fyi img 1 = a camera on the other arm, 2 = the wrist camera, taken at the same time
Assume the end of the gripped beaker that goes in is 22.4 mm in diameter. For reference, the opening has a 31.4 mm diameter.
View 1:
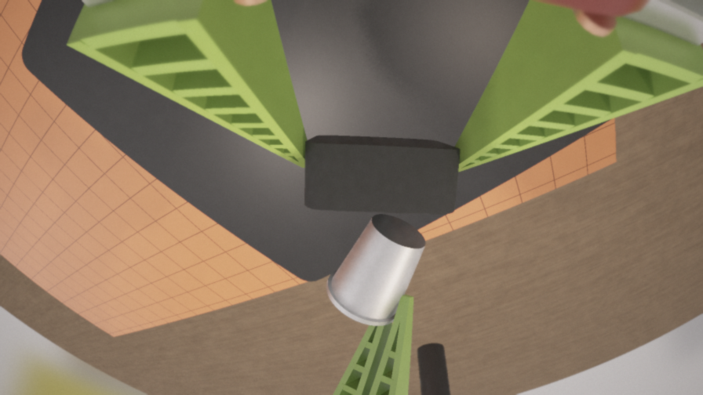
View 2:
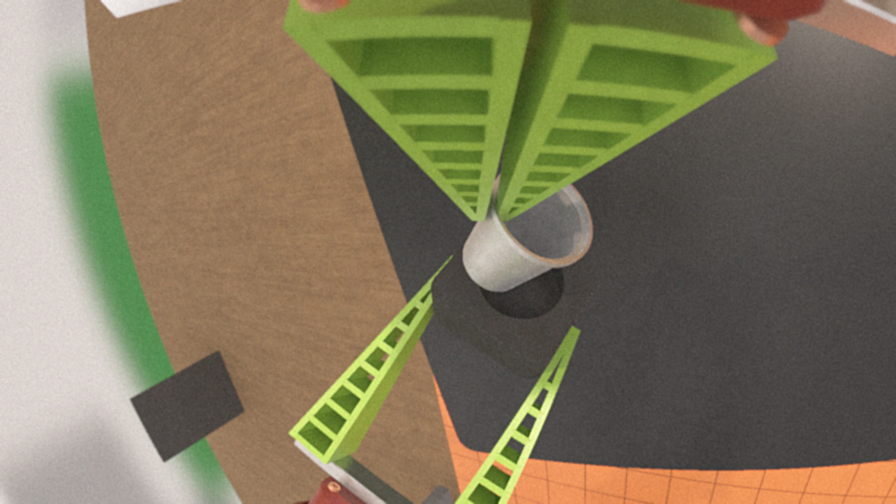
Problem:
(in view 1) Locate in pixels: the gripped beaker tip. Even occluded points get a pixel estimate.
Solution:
(399, 230)
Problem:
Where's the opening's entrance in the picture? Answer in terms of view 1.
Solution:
(374, 195)
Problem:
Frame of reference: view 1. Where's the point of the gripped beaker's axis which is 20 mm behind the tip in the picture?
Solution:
(377, 271)
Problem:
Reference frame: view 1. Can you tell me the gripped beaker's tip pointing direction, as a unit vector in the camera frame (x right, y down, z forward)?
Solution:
[0.37, -0.85, -0.37]
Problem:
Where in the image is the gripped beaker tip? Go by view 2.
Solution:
(493, 260)
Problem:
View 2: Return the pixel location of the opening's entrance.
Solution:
(521, 279)
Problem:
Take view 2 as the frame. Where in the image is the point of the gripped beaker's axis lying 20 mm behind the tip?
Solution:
(521, 233)
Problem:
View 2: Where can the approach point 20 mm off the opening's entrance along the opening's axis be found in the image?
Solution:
(529, 249)
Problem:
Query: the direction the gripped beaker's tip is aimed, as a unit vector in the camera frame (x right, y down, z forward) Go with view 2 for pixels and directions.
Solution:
[-0.35, 0.43, 0.83]
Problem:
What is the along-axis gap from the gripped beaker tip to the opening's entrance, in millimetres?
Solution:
12
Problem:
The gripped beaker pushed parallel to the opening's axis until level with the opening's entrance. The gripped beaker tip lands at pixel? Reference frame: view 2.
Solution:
(491, 277)
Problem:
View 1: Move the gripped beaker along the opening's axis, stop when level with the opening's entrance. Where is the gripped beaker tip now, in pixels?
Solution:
(401, 200)
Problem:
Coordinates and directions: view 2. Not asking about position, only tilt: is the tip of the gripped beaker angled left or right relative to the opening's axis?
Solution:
left
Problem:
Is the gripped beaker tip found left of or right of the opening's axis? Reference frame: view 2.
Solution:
left
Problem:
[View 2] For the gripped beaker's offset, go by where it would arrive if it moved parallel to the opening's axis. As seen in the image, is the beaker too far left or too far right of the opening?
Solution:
Too far left
